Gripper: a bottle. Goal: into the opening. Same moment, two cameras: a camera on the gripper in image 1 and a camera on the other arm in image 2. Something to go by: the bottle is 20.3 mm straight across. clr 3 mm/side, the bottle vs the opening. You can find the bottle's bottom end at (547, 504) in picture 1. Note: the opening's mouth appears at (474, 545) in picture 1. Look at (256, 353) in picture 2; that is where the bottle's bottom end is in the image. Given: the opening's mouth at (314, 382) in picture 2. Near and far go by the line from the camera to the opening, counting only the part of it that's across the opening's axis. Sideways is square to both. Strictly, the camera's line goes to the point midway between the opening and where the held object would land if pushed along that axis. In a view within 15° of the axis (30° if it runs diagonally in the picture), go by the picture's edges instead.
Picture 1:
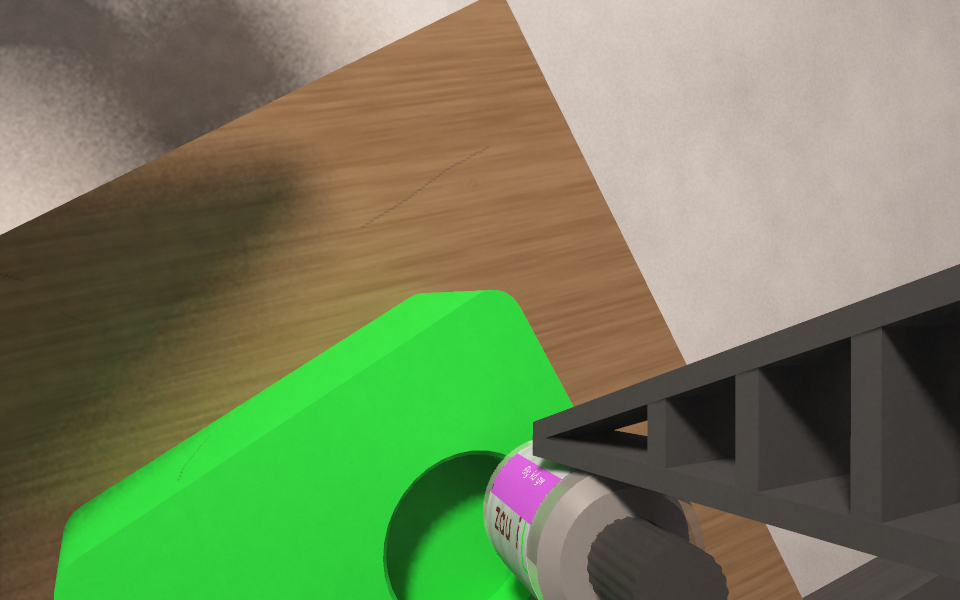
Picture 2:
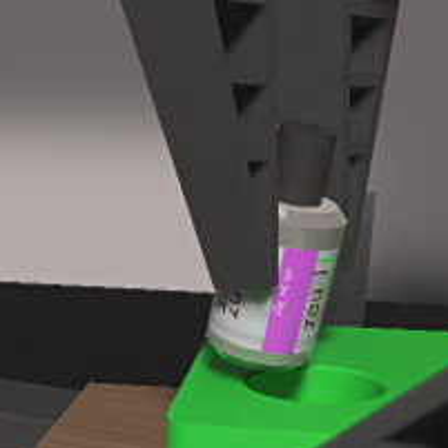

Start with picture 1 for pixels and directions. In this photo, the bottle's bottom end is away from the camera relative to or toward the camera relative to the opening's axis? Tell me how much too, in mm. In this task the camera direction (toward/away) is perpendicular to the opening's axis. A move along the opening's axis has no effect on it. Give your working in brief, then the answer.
Picture 1: leading end at (547, 504), opening at (474, 545)
Picture 2: leading end at (256, 353), opening at (314, 382)
Let g be the gap along the axis, d the offset away from picture 1's camera, and s the offset downward in picture 1
s ≈ -10.0 mm
In picture 1 it looks 6.2 mm out along the axis: 0.49 g + 0.87 d + 0.07 s = 6.2
In picture 2 it looks 4.9 mm out along the axis: 0.97 g + 0.23 d + 0.12 s = 4.9
Solving: g = 5.1 mm, d = 5.1 mm
=> away, 5.1 mm
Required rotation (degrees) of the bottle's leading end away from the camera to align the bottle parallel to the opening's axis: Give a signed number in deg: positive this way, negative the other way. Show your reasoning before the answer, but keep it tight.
If it were straight, the bottle would be seen about 32° from end-on
It's seen about 22° from end-on
Its back end leans 32 - 22 = 10° toward the camera, so its leading end points away from the camera
=> -10
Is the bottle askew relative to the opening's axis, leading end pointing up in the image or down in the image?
up
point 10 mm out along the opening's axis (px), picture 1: (504, 565)
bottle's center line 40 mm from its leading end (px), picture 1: (674, 594)
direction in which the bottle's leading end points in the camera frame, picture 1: [-0.23, 0.02, 0.97]
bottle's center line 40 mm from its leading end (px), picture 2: (306, 136)
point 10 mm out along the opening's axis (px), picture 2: (318, 330)
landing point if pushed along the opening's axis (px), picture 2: (255, 379)
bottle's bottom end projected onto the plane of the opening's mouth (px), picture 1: (530, 497)
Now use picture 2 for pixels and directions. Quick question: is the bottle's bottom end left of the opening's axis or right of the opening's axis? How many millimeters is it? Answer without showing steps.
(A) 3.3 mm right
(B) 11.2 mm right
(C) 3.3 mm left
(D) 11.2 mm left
D
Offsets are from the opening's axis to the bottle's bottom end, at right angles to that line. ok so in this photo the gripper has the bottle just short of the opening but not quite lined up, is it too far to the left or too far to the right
too far to the left
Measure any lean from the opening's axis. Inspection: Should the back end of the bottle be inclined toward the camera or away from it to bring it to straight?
The back end should be inclined 7° away from the camera.
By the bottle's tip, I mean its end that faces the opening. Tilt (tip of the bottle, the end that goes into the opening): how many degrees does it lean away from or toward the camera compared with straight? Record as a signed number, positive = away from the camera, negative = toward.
7°
